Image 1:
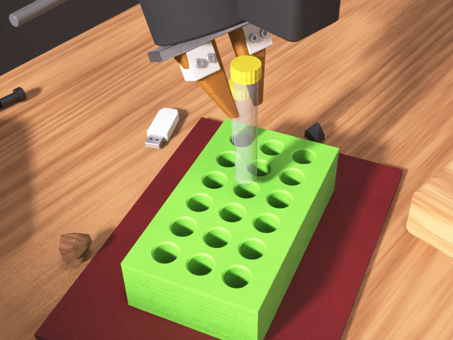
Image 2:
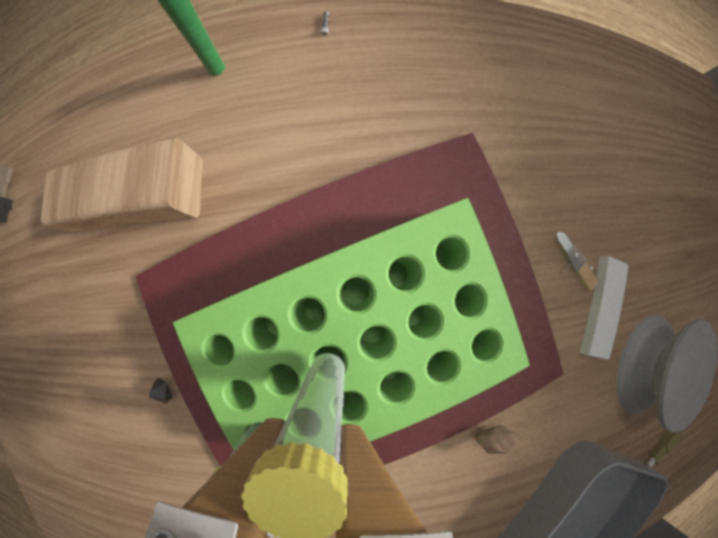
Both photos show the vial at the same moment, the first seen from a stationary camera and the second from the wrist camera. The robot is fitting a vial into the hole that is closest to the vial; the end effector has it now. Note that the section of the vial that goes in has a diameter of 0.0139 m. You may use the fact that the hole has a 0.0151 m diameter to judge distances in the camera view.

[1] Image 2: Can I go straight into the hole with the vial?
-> Yes. It's lined up and straight, so guide it straight in.
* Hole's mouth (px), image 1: (246, 189)
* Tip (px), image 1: (245, 178)
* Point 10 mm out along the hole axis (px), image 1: (246, 177)
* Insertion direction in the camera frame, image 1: [0.02, 0.74, 0.67]
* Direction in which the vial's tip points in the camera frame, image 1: [0.02, 0.75, 0.67]
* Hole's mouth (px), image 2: (328, 362)
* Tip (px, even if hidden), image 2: (327, 369)
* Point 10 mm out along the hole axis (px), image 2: (326, 369)
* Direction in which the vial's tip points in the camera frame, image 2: [-0.02, 0.03, 1.00]
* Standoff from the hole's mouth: 0.009 m
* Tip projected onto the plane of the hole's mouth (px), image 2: (329, 363)
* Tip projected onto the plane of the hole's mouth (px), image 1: (245, 189)
